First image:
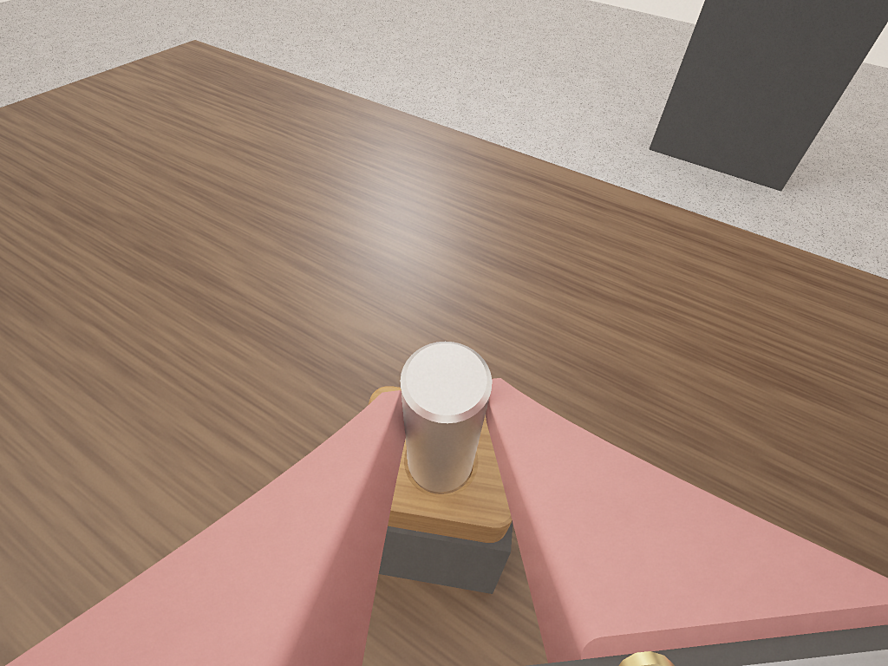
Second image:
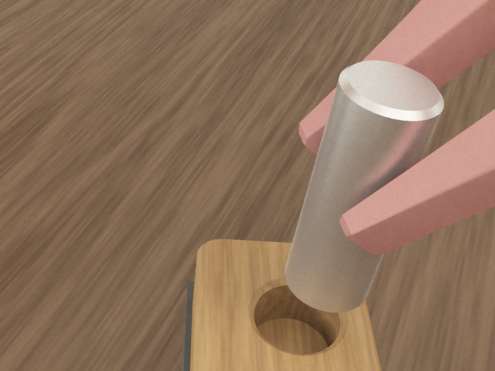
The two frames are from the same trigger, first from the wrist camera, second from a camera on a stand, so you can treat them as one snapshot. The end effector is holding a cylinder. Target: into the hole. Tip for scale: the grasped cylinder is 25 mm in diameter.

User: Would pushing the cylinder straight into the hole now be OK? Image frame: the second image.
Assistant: Not yet. Tilt the cylinder's tail end 3 degrees left, pivoting on its tip. Move the cylinder 5.4 mm left and 1.8 mm to the near side. Then push it straight in.
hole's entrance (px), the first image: (441, 460)
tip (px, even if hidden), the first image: (440, 460)
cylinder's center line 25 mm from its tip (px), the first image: (442, 436)
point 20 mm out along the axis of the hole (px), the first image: (442, 440)
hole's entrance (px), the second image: (298, 314)
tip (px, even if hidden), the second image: (325, 282)
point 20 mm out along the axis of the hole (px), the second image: (309, 269)
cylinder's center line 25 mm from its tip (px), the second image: (346, 220)
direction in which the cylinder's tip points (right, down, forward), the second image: [-0.16, 0.77, 0.62]
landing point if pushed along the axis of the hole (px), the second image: (316, 314)
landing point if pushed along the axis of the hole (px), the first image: (439, 473)
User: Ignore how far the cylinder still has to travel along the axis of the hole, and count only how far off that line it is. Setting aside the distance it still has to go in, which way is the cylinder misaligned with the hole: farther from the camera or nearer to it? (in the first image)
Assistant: Nearer
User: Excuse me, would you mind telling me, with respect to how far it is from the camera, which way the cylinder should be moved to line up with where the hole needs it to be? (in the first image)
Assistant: Farther from the camera
